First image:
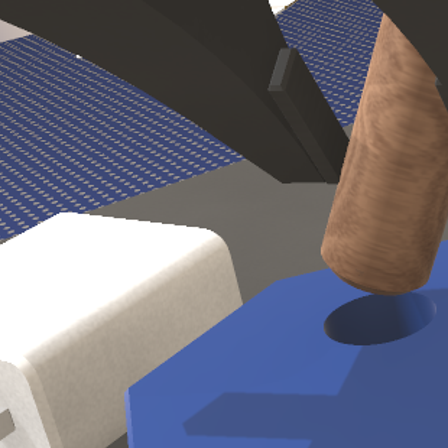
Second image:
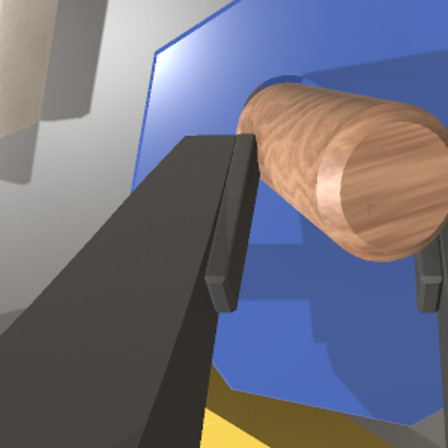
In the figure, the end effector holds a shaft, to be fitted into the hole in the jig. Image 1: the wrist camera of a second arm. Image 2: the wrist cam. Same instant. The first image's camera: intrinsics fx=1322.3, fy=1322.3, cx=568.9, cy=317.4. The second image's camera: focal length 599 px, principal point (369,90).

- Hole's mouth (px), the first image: (380,317)
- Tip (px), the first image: (372,272)
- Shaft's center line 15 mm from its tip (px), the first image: (400,176)
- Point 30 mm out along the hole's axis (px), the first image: (340,115)
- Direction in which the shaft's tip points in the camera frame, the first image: [-0.31, 0.84, 0.45]
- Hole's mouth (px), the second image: (289,123)
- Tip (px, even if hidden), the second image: (284,132)
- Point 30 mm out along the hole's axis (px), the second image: (256,181)
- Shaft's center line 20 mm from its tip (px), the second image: (329,153)
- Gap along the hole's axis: 7 mm
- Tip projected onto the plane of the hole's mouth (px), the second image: (290,122)
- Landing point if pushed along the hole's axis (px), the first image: (381,316)
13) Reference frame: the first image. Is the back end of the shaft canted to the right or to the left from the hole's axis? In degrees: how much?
Right, 24°
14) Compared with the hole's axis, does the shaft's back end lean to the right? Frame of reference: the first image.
Yes
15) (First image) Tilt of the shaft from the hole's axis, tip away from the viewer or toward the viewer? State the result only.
Away
